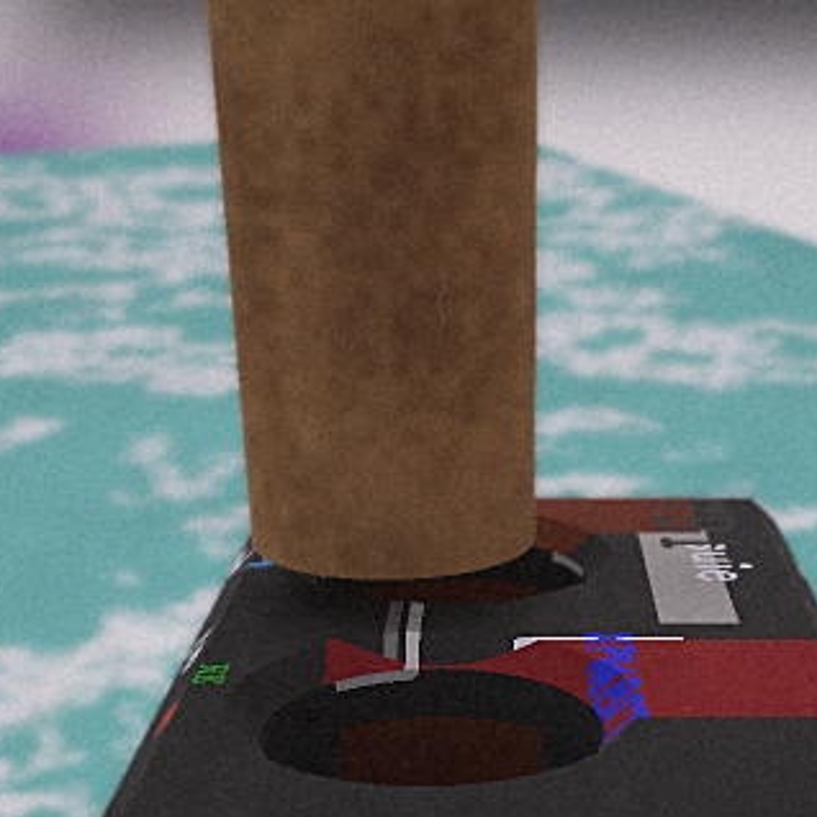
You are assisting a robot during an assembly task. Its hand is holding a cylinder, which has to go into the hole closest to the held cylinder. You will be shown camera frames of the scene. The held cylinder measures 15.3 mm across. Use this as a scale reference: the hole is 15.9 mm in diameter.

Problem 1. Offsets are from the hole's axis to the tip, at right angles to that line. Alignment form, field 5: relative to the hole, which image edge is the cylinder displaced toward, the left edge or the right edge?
Left edge
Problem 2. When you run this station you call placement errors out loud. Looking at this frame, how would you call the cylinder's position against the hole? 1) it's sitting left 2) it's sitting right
1
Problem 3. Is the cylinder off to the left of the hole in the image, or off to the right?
It's off to the left.
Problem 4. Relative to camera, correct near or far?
Far
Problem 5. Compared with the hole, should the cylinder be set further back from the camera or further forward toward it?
Further back
